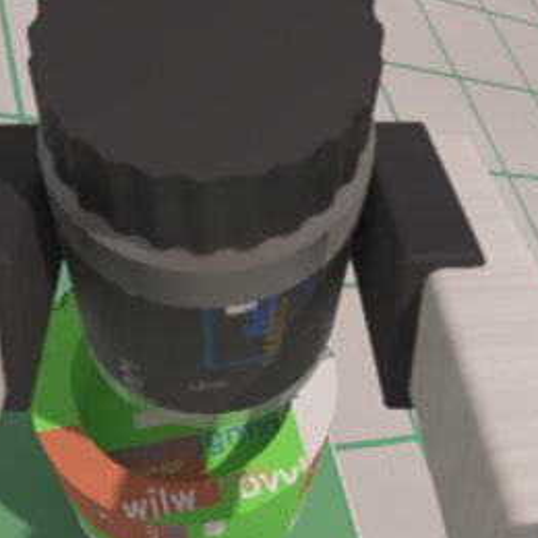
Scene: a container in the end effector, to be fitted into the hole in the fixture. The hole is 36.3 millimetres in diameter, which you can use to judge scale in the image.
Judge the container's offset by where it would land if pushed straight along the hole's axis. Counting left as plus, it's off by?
-4.1 mm
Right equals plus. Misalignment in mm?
4.1 mm
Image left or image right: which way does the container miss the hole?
Image right
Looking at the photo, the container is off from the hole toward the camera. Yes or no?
Yes
